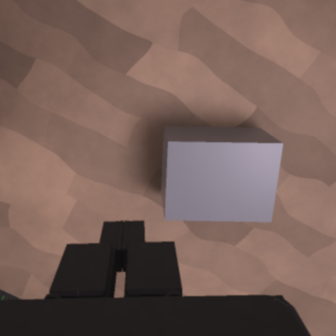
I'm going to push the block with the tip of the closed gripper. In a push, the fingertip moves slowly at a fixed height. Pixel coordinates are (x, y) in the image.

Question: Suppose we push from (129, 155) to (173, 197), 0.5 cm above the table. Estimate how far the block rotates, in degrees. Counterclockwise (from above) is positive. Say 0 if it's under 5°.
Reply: 31
